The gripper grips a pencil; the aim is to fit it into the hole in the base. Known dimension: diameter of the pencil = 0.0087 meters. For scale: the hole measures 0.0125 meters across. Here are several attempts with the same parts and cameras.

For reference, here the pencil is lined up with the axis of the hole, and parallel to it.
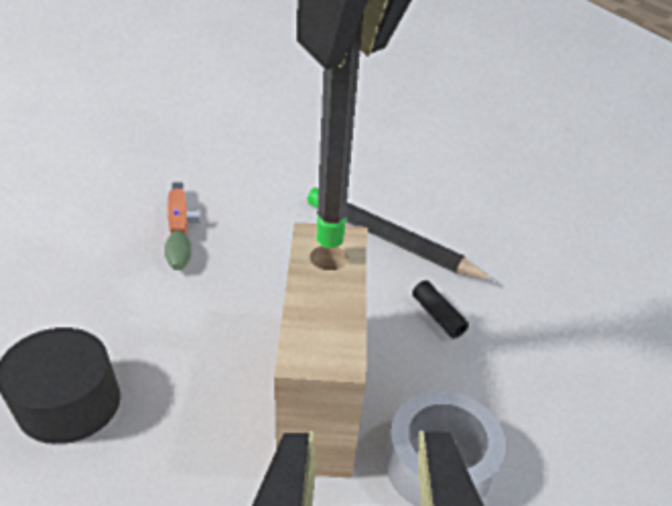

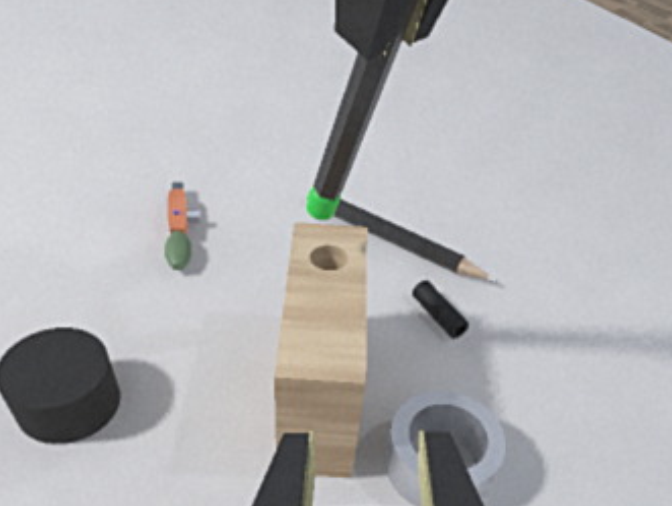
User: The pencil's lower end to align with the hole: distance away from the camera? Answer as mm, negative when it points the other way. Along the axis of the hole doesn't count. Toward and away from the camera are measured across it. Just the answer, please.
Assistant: -2.7
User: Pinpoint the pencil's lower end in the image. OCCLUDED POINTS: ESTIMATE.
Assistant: (319, 211)
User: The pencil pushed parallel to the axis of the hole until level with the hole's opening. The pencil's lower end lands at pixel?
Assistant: (317, 251)
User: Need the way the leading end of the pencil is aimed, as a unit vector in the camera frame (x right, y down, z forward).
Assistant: [-0.28, 0.45, 0.85]

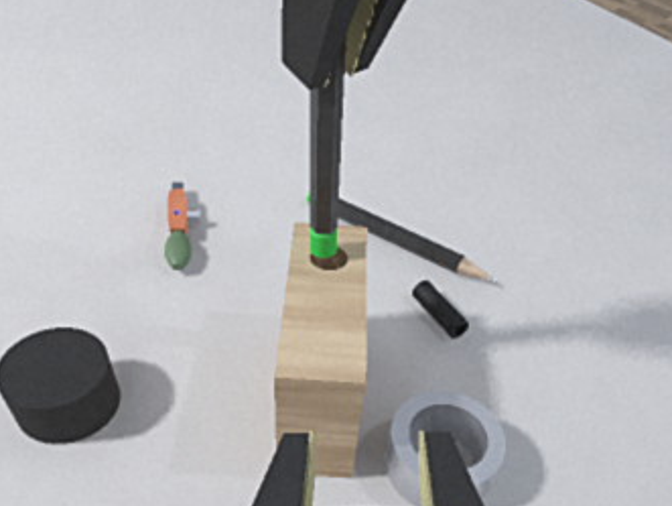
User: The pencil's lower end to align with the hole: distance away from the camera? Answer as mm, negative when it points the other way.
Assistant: -2.0
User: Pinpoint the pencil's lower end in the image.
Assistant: (322, 251)
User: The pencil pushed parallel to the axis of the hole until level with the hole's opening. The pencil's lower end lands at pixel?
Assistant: (322, 253)
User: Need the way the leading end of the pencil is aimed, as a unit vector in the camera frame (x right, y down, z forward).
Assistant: [-0.05, 0.64, 0.77]

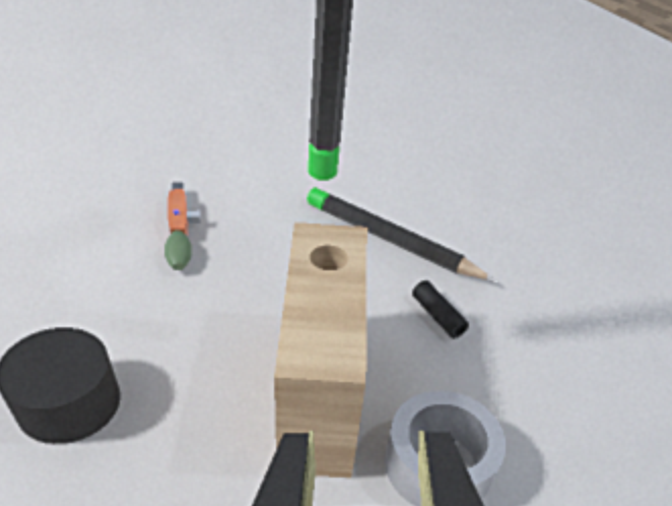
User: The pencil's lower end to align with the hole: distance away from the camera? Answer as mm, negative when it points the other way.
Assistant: -3.2
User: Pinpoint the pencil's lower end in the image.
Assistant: (322, 174)
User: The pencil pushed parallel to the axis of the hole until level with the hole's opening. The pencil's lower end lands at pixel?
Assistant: (318, 250)
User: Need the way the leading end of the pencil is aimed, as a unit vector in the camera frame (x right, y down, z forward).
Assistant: [-0.09, 0.65, 0.75]

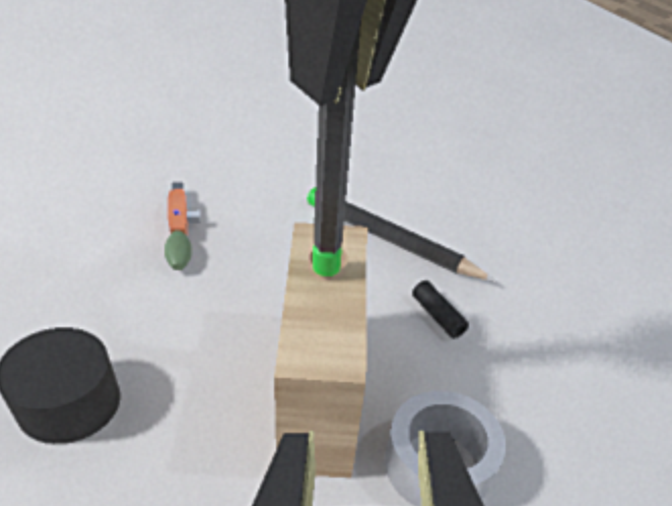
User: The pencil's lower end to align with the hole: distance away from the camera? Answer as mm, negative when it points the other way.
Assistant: 7.3
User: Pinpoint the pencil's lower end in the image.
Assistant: (326, 269)
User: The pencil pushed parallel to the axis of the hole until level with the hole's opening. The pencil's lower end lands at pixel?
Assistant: (326, 272)
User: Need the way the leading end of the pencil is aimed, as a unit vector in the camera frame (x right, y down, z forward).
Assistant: [-0.07, 0.63, 0.77]

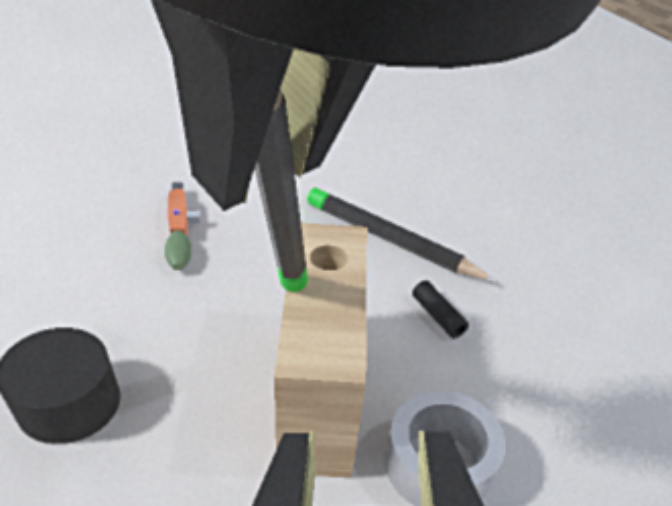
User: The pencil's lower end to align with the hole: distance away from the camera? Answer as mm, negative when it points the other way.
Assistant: 13.1
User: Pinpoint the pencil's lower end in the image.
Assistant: (294, 280)
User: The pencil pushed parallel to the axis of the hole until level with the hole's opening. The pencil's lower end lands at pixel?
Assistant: (294, 284)
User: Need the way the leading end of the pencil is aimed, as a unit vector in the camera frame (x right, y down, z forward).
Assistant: [-0.01, 0.27, 0.96]

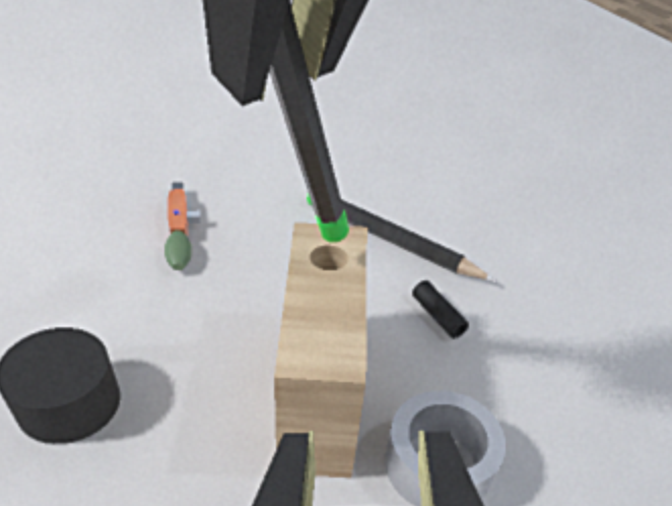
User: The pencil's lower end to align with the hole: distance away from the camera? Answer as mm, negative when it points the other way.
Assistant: 1.5
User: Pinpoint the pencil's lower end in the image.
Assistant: (335, 233)
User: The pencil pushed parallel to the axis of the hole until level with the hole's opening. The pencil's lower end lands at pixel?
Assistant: (333, 261)
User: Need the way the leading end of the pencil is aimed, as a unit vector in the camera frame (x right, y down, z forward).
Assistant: [0.16, 0.42, 0.89]

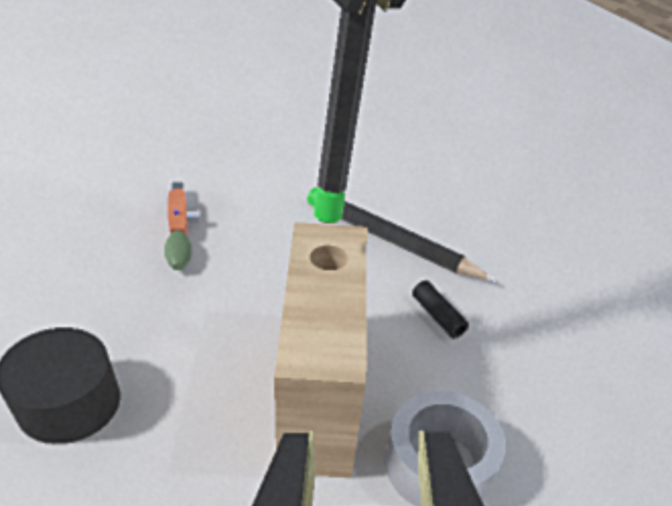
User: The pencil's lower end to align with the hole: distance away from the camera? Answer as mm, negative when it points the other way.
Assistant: -1.3
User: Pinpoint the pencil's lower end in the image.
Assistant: (326, 219)
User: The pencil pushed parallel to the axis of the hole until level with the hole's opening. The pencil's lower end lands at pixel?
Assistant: (324, 254)
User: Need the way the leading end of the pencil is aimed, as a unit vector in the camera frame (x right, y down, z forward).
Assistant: [-0.16, 0.81, 0.57]
